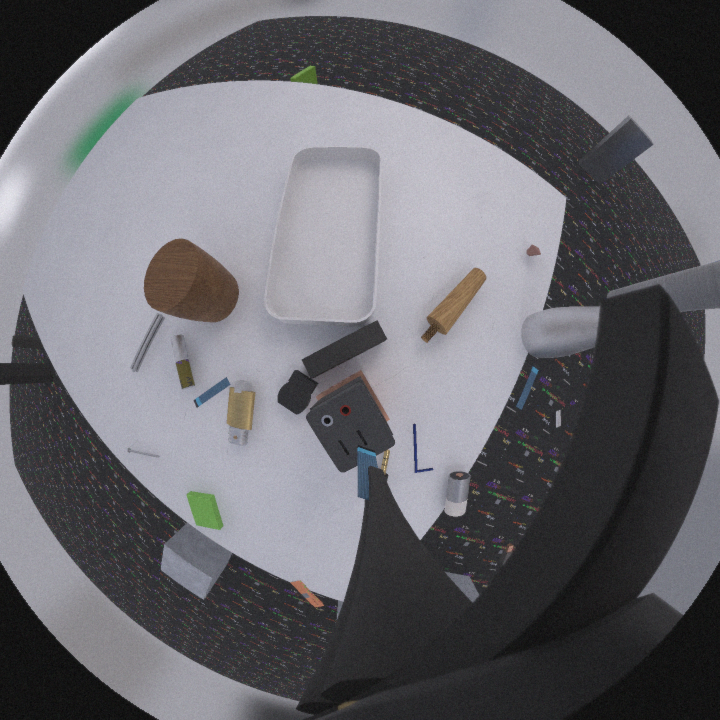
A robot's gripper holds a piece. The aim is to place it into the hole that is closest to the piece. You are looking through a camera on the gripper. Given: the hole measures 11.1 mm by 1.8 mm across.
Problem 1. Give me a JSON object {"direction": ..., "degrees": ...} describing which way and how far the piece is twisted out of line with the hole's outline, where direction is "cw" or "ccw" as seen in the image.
{"direction": "ccw", "degrees": 39}

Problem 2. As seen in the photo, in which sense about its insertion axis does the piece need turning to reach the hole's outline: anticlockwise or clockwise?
clockwise

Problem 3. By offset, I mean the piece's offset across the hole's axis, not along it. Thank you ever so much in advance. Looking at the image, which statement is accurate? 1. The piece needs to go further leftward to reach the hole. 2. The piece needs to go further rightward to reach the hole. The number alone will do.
1

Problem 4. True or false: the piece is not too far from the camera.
False

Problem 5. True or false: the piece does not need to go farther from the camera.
True

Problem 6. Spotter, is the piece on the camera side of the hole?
No
